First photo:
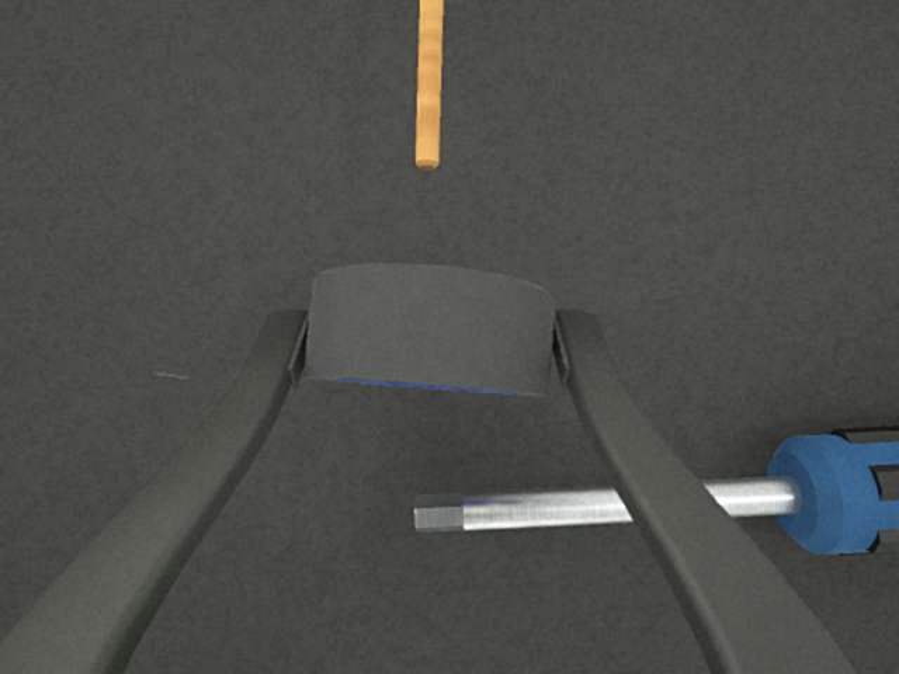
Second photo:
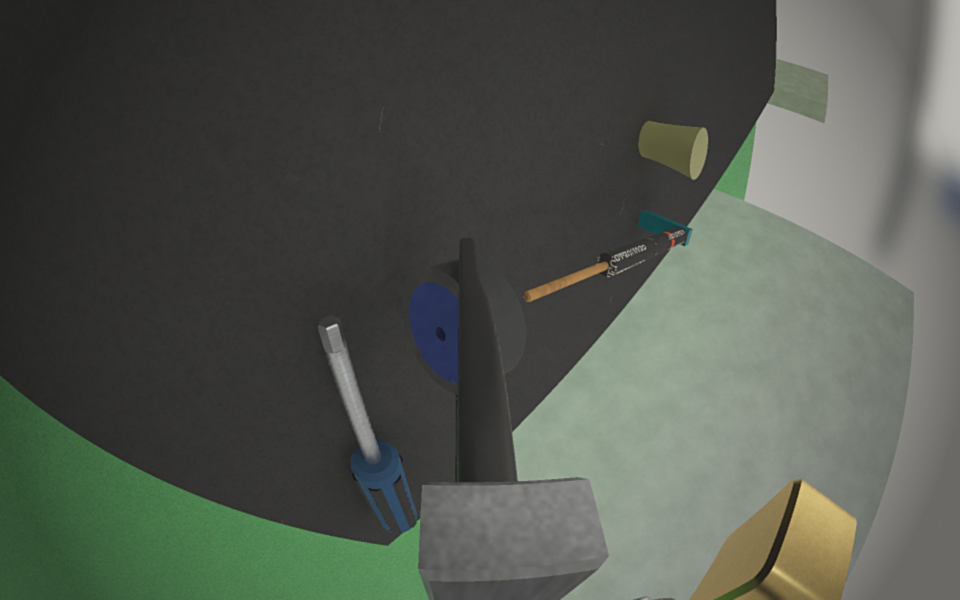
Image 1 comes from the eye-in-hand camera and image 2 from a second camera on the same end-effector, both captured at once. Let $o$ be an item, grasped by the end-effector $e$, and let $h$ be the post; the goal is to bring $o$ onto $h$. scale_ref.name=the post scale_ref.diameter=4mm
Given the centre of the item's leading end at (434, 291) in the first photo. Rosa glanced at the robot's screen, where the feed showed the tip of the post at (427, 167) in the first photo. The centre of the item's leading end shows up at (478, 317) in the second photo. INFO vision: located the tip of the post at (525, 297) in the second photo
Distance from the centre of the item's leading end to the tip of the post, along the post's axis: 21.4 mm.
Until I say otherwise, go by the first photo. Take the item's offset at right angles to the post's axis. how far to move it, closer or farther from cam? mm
closer, 1.4 mm
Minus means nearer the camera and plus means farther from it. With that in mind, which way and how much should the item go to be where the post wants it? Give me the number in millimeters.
-1.4 mm
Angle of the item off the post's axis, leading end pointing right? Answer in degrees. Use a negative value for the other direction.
3
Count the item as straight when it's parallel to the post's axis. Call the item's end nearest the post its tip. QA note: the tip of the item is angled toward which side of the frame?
Right
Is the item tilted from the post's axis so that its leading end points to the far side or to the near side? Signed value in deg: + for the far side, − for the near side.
5
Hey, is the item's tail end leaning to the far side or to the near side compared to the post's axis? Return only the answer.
near side
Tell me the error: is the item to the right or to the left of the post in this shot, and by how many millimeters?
To the right, 1.9 millimeters
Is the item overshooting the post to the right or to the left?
right
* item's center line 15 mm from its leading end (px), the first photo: (427, 376)
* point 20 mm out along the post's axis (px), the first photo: (423, 282)
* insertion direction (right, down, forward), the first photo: [0.03, -1.00, 0.02]
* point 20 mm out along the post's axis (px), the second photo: (484, 313)
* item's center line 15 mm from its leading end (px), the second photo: (444, 332)
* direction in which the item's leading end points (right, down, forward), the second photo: [0.70, -0.29, 0.66]
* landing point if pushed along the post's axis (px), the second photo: (522, 300)
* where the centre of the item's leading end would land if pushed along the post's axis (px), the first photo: (437, 170)
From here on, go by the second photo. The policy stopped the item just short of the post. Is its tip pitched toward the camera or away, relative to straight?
Its tip is pitched away from the camera.
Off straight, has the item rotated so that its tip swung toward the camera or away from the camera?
Away from the camera
